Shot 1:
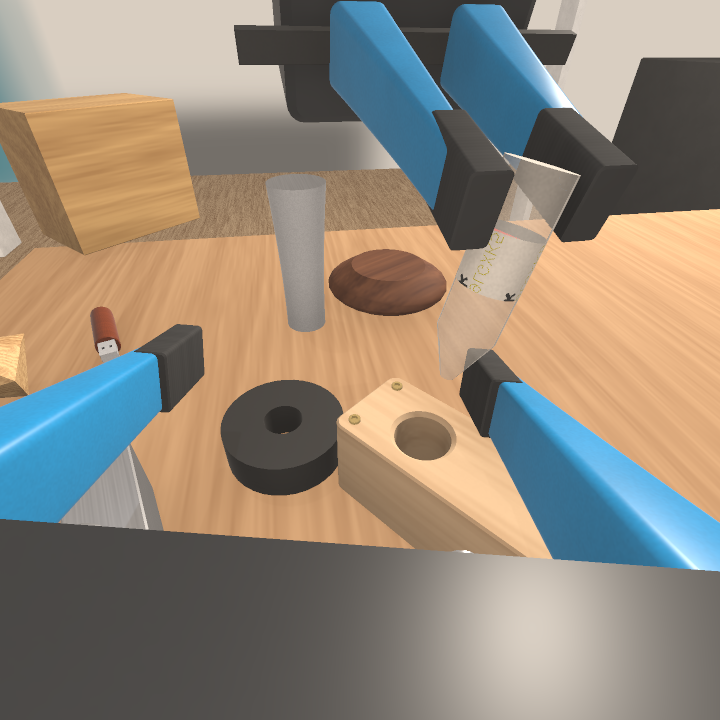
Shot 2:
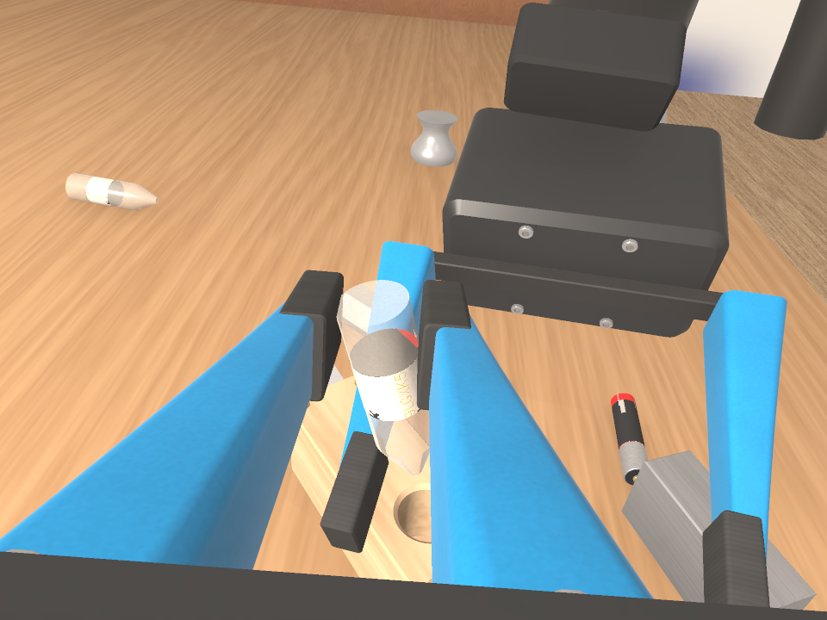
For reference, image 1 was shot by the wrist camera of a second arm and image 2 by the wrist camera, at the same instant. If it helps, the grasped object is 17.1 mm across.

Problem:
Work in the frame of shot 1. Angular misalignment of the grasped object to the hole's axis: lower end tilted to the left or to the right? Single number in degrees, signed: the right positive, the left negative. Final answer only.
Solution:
-11.5

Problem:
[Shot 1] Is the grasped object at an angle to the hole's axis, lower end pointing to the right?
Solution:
No

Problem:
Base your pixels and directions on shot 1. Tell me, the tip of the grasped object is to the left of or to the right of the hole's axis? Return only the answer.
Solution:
Right

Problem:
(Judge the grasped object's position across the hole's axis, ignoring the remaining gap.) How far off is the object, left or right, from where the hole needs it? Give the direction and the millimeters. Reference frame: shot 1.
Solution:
4 mm right

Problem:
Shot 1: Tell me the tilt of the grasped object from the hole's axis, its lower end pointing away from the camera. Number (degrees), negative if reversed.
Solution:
-7.8

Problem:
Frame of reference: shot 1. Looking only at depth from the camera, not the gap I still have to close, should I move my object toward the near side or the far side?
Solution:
Toward the near side.
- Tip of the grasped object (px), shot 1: [446, 375]
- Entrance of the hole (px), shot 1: [423, 434]
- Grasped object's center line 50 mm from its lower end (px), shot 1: [522, 206]
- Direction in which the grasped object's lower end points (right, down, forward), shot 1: [-0.24, 0.81, 0.54]
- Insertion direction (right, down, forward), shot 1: [-0.01, 0.79, 0.62]
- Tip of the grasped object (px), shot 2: [415, 469]
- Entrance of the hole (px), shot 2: [428, 512]
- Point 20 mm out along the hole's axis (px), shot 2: [434, 469]
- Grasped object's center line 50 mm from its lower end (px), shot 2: [380, 334]
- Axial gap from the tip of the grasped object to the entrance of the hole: 22 mm
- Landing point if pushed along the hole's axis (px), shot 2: [409, 517]
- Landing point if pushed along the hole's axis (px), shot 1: [437, 427]
